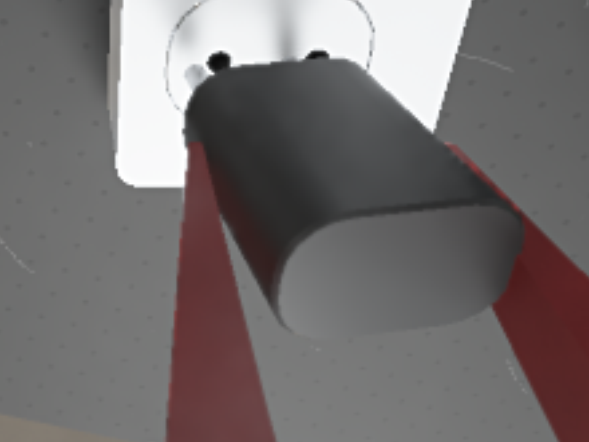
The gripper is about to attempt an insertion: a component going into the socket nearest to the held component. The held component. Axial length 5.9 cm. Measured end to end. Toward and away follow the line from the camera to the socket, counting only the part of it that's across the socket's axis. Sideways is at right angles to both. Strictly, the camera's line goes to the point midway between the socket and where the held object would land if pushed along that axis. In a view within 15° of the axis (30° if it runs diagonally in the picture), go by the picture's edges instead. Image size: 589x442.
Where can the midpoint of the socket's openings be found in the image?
[268, 61]
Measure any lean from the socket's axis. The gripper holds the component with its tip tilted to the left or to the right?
The tip is tilted to the left.
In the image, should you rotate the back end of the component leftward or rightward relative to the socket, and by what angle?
Leftward, 9°
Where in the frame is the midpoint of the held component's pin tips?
[241, 68]
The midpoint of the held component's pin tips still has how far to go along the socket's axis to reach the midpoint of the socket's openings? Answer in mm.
2 mm
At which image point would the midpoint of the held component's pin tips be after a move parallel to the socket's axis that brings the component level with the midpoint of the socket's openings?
[239, 64]
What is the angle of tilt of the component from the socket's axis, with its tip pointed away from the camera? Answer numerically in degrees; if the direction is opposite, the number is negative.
1
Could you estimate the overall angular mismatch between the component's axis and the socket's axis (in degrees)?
9
